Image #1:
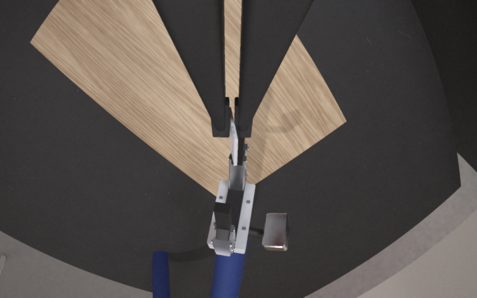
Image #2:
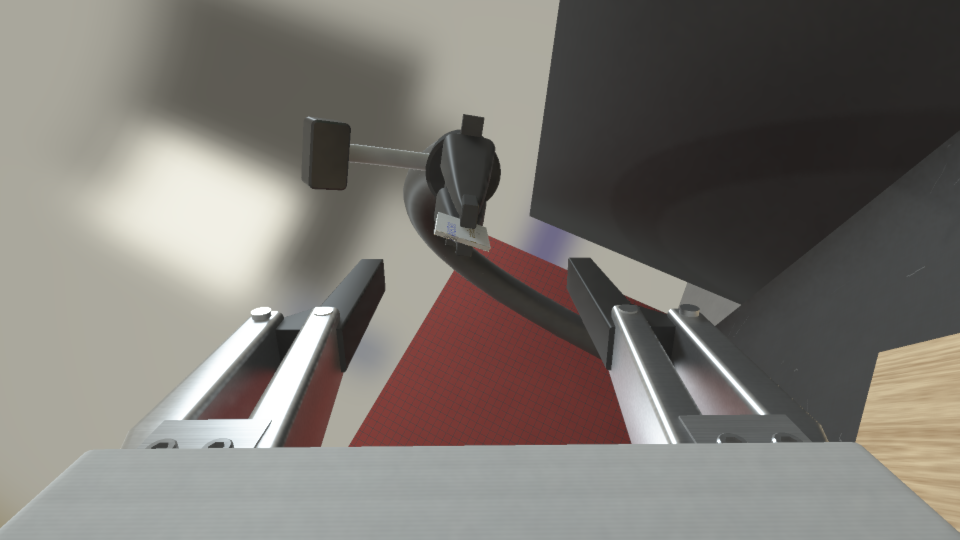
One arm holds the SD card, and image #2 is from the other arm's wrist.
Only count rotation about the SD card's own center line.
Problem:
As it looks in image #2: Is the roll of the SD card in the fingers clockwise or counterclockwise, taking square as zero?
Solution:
Clockwise
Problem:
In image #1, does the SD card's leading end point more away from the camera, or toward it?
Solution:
Away
